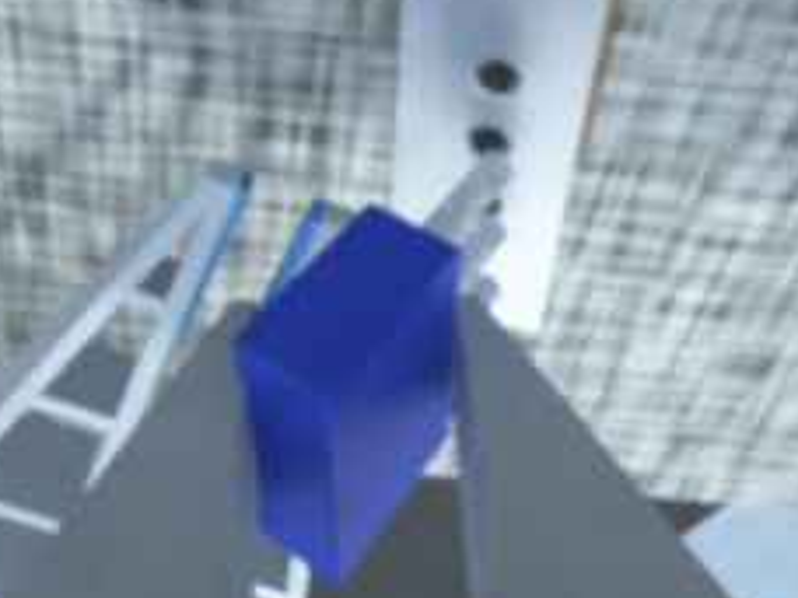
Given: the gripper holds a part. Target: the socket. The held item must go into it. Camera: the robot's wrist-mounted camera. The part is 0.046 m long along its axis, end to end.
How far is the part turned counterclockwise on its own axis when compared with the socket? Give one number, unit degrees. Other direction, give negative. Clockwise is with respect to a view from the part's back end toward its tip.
3
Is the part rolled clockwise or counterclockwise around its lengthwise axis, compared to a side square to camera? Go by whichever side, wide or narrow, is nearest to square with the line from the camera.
counterclockwise
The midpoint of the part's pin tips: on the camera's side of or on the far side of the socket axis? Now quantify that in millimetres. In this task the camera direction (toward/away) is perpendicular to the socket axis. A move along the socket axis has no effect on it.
far side, 8.2 mm
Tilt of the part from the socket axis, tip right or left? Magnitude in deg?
right, 20 degrees
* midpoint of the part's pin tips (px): (493, 228)
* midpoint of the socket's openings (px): (487, 145)
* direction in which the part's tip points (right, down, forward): [0.60, -0.47, 0.64]
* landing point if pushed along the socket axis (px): (502, 192)
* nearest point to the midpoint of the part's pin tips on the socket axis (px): (478, 180)
